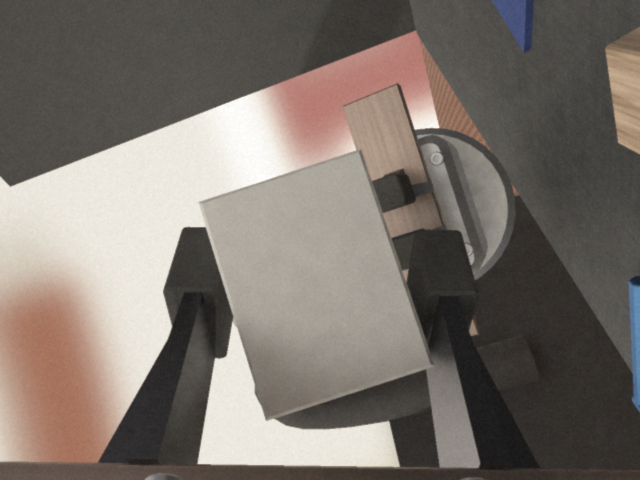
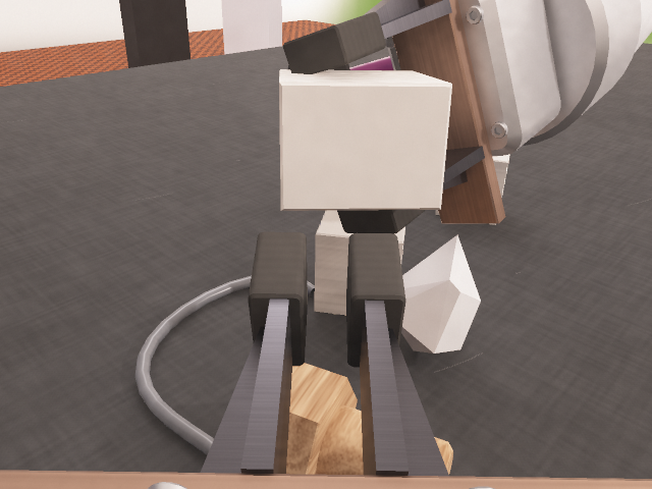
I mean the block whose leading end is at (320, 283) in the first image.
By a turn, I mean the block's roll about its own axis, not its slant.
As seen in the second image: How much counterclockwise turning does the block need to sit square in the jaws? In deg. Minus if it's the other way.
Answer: 19
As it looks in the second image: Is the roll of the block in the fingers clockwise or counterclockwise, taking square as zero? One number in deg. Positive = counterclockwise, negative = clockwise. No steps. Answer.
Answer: -19
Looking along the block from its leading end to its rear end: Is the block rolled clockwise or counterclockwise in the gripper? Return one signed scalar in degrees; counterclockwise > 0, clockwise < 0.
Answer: -19
